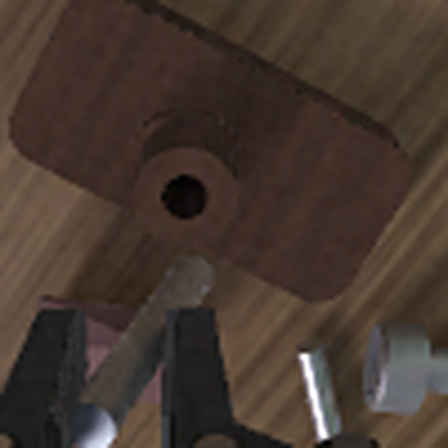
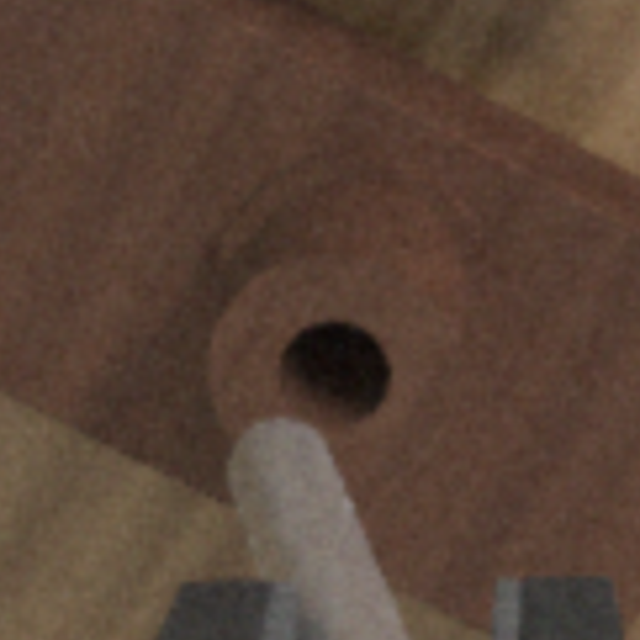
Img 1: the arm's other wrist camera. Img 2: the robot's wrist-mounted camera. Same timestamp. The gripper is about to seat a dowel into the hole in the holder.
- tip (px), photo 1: x=193, y=273
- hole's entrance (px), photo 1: x=185, y=197
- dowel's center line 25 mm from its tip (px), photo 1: x=152, y=333
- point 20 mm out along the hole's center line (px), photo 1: x=184, y=234
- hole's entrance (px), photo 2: x=334, y=373
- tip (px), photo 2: x=278, y=466
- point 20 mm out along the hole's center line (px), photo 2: x=312, y=471
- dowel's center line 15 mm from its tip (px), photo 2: x=313, y=558
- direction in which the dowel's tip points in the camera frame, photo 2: [-0.24, -0.29, 0.93]
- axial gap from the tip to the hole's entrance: 28.4 mm
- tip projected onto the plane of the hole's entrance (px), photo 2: x=314, y=328
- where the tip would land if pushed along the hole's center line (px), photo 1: x=193, y=216
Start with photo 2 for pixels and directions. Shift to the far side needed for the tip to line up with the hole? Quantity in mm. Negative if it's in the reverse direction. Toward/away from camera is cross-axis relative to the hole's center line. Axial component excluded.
3.5
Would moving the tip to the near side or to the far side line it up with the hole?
far side
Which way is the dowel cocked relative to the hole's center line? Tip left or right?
left
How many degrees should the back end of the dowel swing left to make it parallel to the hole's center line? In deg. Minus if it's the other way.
14
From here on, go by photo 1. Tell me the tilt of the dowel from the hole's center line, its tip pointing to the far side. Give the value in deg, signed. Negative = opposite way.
1
